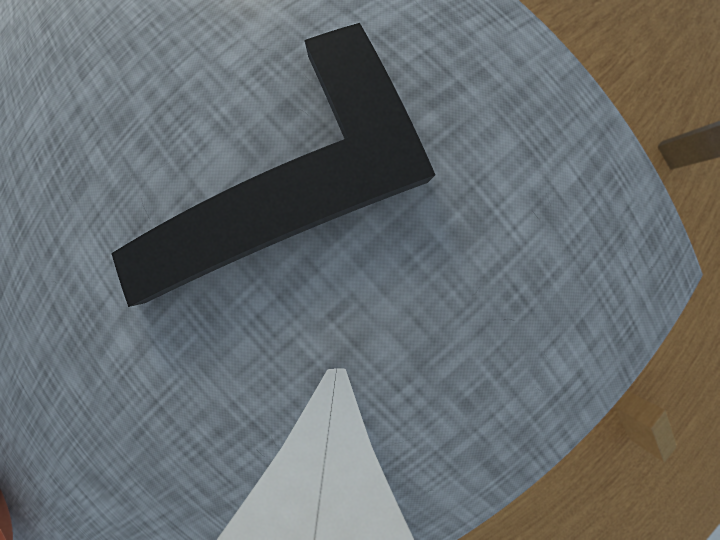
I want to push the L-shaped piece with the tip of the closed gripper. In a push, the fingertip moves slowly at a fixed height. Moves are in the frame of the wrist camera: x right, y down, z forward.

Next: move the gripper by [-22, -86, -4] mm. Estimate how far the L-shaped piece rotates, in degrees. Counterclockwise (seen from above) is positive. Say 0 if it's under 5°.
0

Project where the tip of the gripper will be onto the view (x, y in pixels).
[284, 170]

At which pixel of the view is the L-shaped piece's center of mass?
[282, 176]
